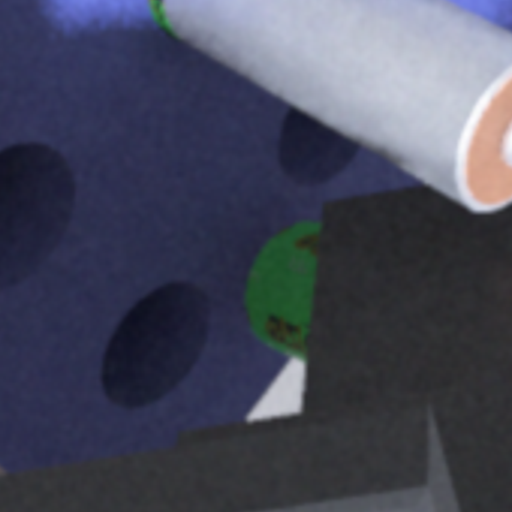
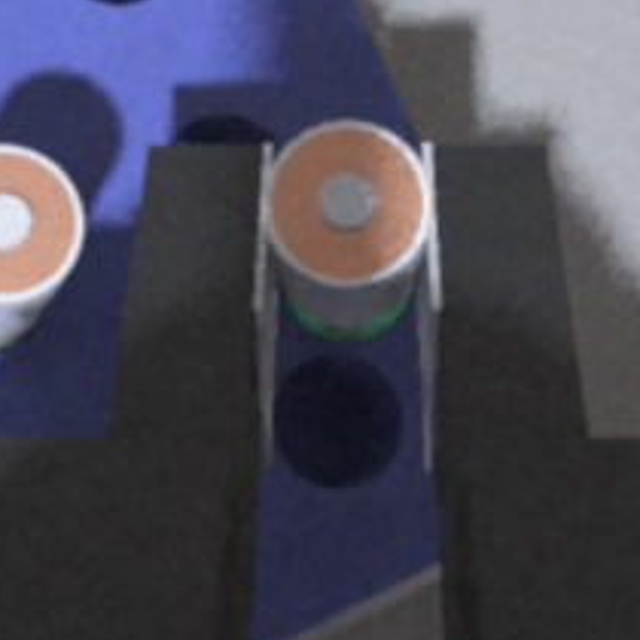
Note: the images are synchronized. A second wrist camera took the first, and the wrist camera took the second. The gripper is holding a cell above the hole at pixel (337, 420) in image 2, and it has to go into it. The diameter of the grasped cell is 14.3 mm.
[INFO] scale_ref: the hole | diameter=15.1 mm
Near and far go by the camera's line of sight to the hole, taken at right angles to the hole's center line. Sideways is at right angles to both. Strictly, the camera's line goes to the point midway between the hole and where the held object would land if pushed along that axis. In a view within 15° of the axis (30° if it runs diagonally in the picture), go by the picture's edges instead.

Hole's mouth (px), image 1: (157, 345)
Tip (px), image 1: (296, 284)
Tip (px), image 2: (347, 274)
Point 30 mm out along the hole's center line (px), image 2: (412, 396)
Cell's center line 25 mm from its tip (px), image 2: (347, 243)
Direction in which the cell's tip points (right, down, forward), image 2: [0.00, 0.14, 0.99]
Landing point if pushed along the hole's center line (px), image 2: (337, 280)
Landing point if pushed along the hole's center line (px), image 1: (266, 265)
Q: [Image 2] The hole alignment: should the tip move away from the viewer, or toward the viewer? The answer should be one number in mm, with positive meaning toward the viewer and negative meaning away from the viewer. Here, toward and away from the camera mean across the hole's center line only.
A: 6.9
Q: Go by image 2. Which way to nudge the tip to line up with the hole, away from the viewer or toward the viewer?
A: Toward
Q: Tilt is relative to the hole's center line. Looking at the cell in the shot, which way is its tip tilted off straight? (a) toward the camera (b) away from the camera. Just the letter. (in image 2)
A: b
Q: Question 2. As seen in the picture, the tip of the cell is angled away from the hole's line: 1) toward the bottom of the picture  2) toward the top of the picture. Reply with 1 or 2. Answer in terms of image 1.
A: 1
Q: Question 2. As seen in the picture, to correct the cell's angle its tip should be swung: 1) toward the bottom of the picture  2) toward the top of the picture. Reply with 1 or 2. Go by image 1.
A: 2
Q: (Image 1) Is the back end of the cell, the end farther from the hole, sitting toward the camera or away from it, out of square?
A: Toward the camera
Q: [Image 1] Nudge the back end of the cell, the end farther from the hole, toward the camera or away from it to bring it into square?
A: Away from it
